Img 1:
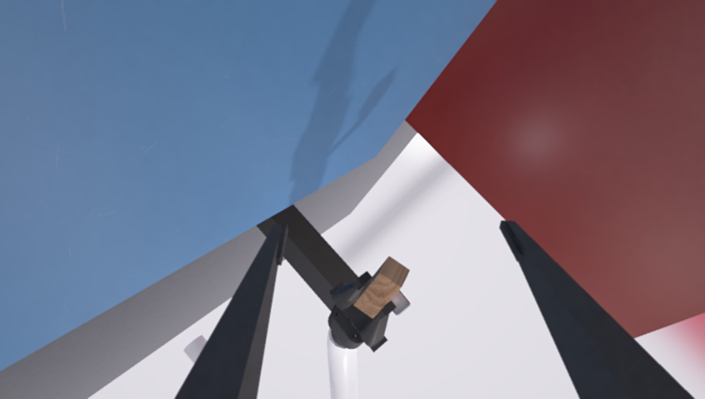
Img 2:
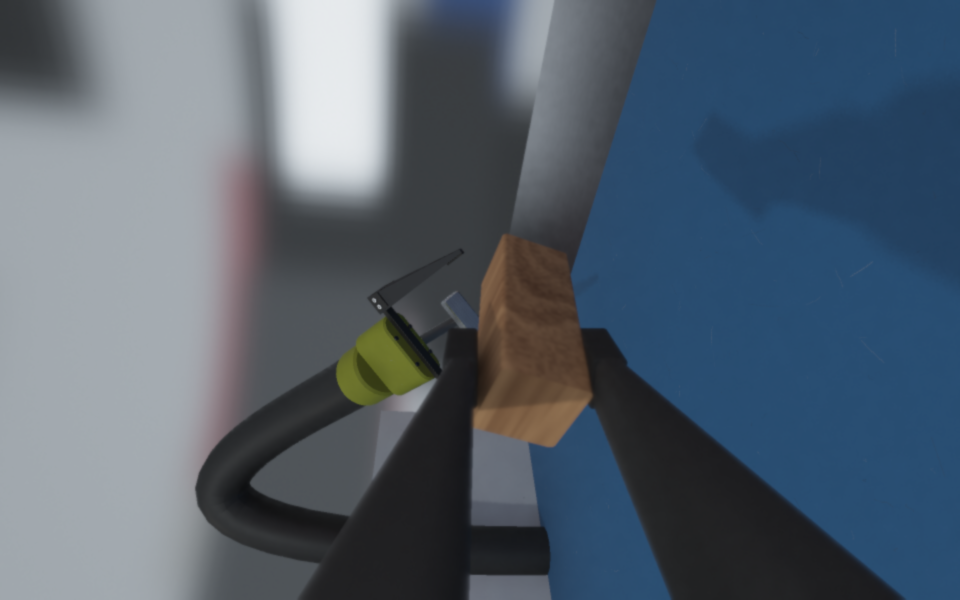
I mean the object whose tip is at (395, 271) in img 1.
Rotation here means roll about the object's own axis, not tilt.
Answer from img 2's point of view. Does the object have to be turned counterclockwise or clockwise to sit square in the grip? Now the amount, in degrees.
counterclockwise, 19 degrees

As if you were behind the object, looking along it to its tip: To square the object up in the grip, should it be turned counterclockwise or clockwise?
counterclockwise

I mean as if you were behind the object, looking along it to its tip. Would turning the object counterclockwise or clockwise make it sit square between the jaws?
counterclockwise

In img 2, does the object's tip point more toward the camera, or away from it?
away

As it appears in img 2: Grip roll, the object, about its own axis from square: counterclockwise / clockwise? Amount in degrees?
clockwise, 19 degrees
